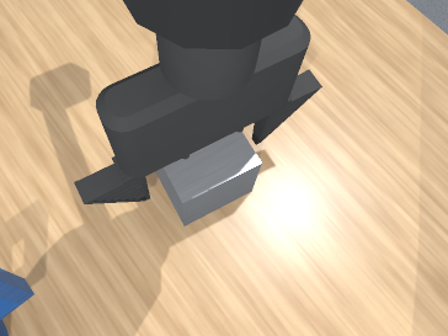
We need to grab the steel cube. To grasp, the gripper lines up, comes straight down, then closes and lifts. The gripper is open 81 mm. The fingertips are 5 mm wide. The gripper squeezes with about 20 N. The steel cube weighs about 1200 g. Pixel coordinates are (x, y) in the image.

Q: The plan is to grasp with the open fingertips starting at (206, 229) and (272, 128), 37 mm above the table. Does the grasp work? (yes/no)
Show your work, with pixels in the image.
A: Way in: clear.
The fingers overlap it by 17 mm from their tips.
They meet a corner or a slope.
That's too steep for friction to hold.
Answer: no
